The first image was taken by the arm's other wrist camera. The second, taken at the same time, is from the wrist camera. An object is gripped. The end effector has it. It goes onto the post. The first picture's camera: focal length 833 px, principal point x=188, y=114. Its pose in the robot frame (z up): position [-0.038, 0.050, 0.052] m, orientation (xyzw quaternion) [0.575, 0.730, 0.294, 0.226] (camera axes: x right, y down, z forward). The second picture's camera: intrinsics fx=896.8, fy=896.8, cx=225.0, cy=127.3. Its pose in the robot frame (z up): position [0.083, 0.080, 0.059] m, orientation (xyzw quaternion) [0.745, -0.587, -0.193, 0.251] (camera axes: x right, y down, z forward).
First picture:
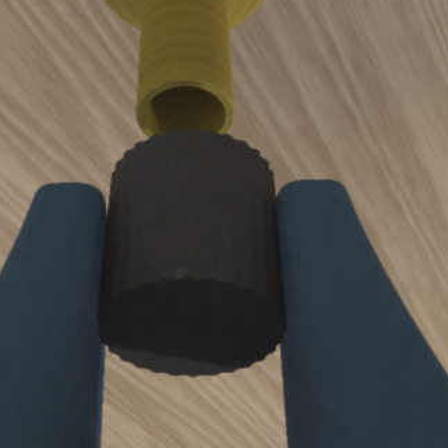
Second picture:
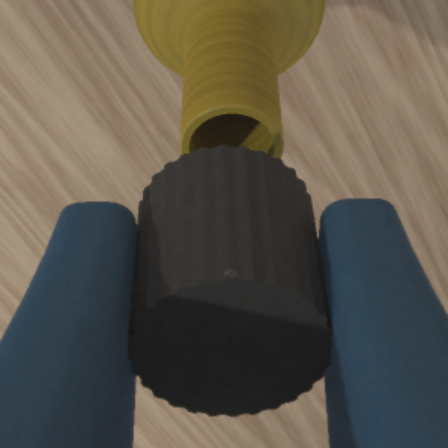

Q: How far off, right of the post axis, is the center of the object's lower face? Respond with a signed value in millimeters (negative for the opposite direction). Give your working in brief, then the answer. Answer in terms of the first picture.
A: Leading end at x=192, y=185, post at x=185, y=116
Gap along the axis ≈ 10.4 mm
Pushed straight on, it lands at x=191, y=116
Its miss has a component of 6.5 px right
Scale that way ≈ 8.86 px/mm
Offset = 6.5 / 8.86 = 0.7 mm
So: 0.7
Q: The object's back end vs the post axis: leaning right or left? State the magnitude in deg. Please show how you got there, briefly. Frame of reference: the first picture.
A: Leading end at x=192, y=185
10 mm back along its center line: x=191, y=265
If it were straight, that would be at x=194, y=264
The difference has a component of 2.2 px left
At about 10.51 px/mm, that's 2.2 / 10.51 = 0.2 mm
Its back end leans asin(0.2 / 10) = 1° that way, so its leading end points right
So: 1° left
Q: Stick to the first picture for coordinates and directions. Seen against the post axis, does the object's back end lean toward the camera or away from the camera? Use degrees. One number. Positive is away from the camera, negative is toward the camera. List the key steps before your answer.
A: If it were straight, the object would be seen about 48° from end-on
It's seen about 50° from end-on
Its back end leans 50 - 48 = 2° away from the camera, so its leading end points toward the camera
So: 2
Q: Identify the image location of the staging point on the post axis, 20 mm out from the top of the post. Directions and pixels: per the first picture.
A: x=186, y=260
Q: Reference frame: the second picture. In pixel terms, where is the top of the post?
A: x=231, y=148
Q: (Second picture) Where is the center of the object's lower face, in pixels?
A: x=225, y=215
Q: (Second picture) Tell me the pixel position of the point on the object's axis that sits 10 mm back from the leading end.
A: x=228, y=290
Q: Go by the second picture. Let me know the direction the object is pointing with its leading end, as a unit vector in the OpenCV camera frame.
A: [-0.03, -0.58, 0.81]
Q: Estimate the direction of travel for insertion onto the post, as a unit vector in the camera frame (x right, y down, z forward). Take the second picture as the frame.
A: [-0.01, -0.60, 0.80]
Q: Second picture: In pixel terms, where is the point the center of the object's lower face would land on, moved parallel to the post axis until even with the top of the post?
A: x=224, y=148
